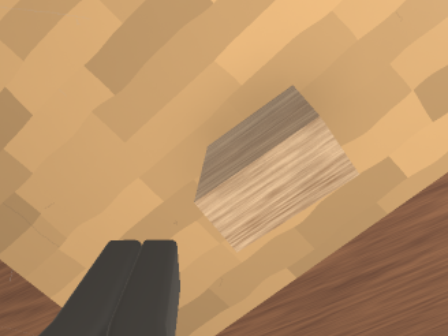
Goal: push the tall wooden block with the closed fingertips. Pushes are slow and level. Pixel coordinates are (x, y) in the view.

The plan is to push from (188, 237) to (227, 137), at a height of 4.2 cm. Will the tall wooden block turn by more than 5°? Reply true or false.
true
